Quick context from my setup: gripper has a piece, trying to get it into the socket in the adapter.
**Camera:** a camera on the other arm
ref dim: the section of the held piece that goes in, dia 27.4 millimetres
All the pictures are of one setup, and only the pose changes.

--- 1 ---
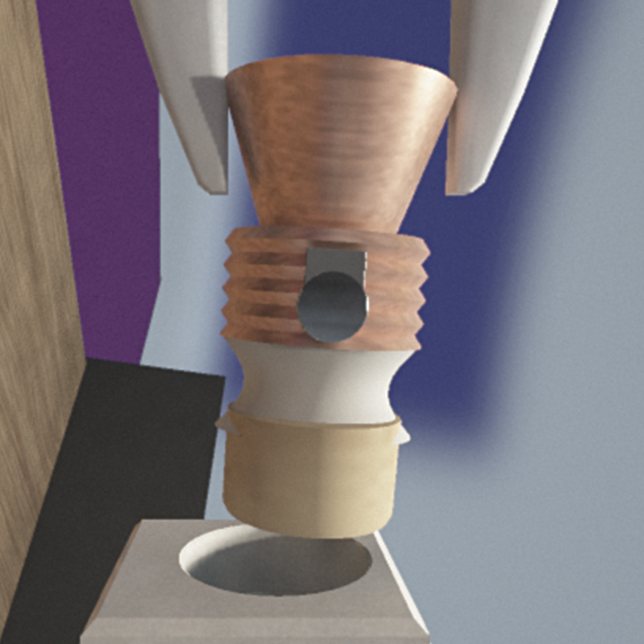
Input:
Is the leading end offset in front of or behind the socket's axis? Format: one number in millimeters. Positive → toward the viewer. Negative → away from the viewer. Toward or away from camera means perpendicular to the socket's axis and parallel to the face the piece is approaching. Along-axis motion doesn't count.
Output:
1.9
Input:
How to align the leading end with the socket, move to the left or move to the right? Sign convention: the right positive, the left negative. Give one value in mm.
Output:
-4.9
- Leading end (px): [305, 509]
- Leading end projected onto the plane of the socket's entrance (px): [305, 560]

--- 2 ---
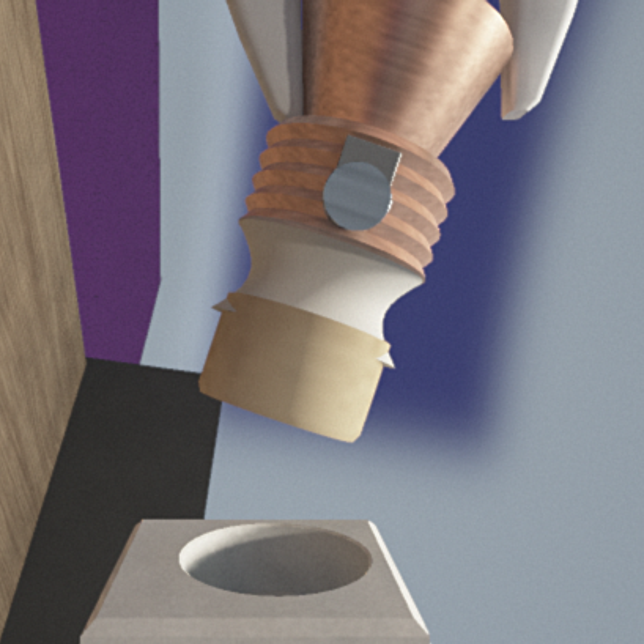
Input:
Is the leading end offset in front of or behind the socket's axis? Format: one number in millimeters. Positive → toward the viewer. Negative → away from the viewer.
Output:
0.2
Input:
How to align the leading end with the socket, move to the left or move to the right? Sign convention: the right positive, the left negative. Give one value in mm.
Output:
0.0
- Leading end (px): [276, 415]
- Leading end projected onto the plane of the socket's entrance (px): [275, 555]

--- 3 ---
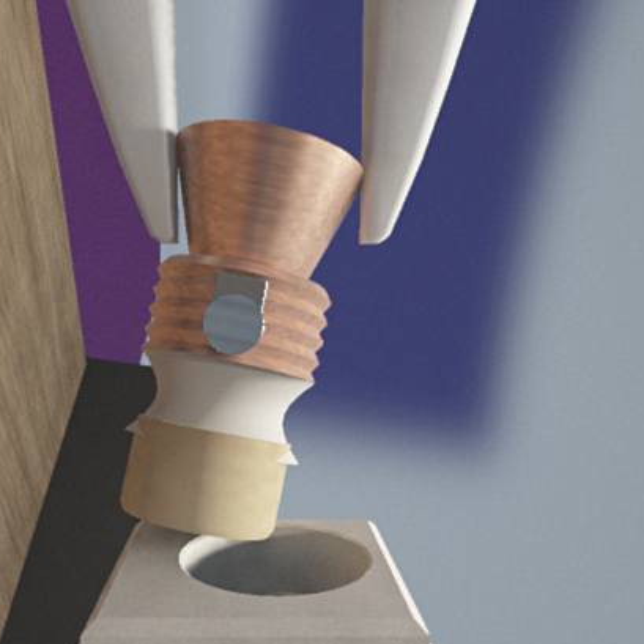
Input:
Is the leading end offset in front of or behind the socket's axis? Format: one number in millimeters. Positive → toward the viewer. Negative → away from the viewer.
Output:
-7.4
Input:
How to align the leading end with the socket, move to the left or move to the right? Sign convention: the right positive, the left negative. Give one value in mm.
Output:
13.6
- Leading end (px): [196, 520]
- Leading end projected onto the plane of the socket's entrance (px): [196, 540]

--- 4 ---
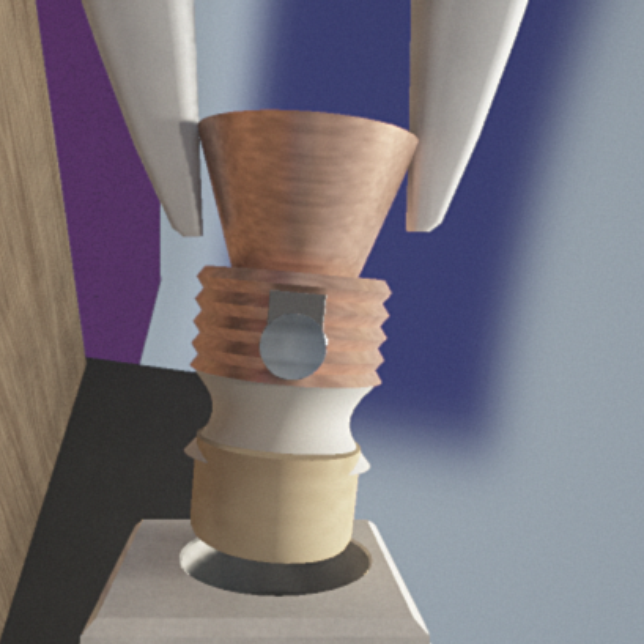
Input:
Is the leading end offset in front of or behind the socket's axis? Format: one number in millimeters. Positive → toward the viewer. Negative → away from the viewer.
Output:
-2.7
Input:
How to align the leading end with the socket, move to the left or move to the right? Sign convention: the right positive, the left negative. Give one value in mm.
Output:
1.0
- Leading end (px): [269, 532]
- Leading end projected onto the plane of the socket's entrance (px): [269, 548]

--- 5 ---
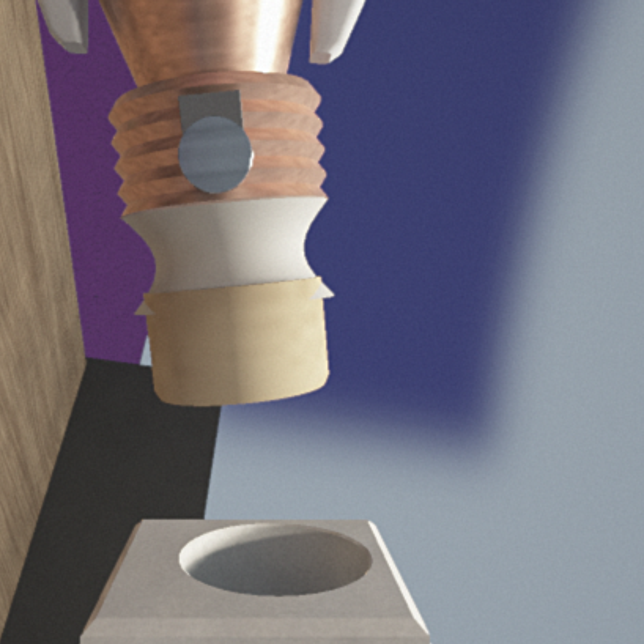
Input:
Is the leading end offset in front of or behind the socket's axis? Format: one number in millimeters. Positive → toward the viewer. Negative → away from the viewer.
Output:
2.6
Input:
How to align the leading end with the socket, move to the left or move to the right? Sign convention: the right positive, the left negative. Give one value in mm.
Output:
5.4
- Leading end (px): [242, 388]
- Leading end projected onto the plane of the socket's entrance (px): [242, 560]

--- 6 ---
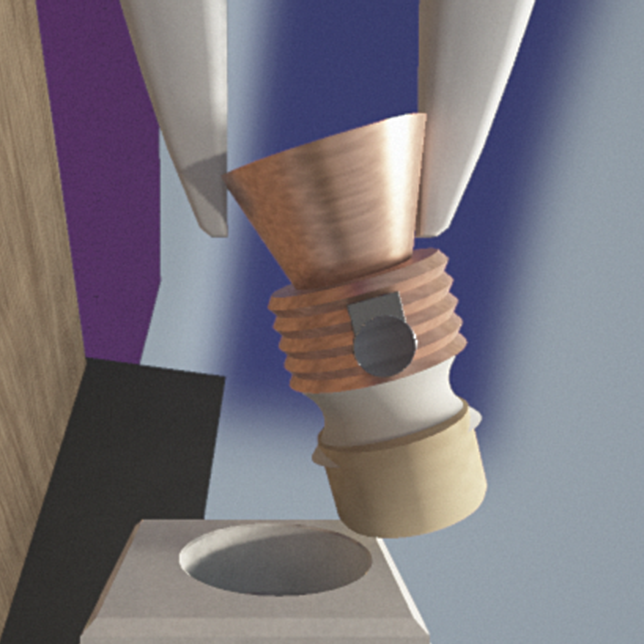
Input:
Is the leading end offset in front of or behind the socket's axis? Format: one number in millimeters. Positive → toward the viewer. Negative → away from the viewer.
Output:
-16.5
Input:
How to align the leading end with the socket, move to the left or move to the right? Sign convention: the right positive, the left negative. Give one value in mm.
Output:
-23.5
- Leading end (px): [411, 502]
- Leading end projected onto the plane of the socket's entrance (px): [410, 528]

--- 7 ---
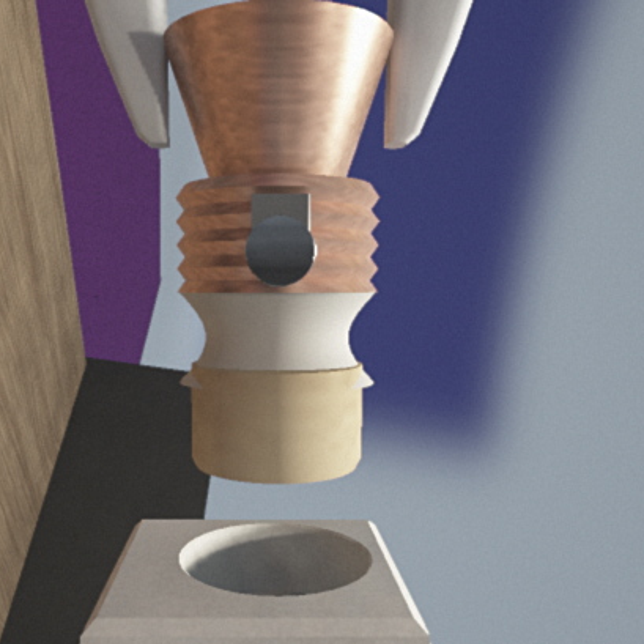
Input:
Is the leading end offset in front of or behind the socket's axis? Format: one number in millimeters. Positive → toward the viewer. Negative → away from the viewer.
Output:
0.0
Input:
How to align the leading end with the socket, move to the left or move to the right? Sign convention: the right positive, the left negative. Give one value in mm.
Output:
0.0
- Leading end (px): [275, 462]
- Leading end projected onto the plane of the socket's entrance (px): [275, 554]
